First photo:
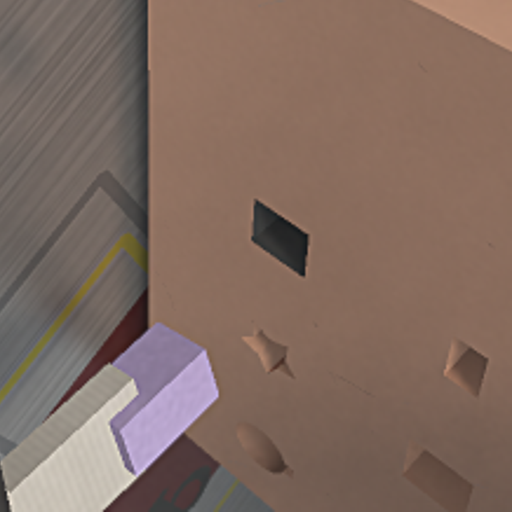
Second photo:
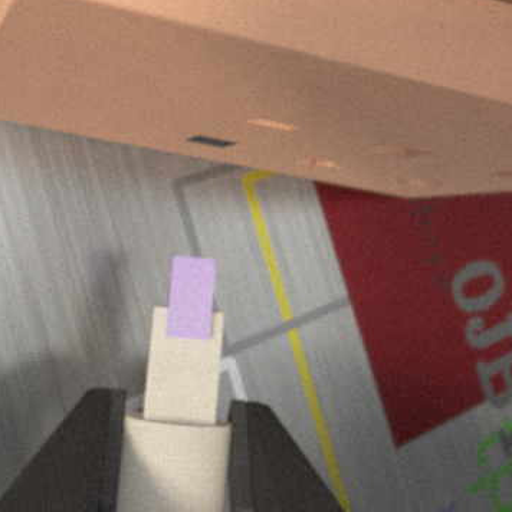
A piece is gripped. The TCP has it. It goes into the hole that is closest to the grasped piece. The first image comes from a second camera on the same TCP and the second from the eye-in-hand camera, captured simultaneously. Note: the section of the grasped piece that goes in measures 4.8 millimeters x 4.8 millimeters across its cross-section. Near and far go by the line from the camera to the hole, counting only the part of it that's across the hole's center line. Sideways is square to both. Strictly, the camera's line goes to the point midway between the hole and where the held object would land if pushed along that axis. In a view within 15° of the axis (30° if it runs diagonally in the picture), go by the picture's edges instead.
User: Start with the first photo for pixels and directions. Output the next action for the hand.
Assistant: Tilt the piece's back end 2° closer to the camera, pivoting on its leading end. Turn it 16° clockwise, as seen from its back end. Move the piece 2.1 mm up in the image and 2.6 mm farther from the camera. Then guide it straight in.
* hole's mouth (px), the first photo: (279, 238)
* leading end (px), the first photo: (189, 357)
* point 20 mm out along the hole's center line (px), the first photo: (107, 391)
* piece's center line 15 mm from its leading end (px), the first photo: (41, 496)
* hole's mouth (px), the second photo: (211, 141)
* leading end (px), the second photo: (193, 257)
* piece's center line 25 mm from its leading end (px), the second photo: (172, 490)
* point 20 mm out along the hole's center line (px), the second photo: (189, 306)
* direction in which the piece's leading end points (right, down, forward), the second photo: [0.10, -0.97, 0.22]
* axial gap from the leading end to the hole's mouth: 14.4 mm
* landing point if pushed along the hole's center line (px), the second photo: (208, 136)
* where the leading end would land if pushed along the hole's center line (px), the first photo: (310, 246)
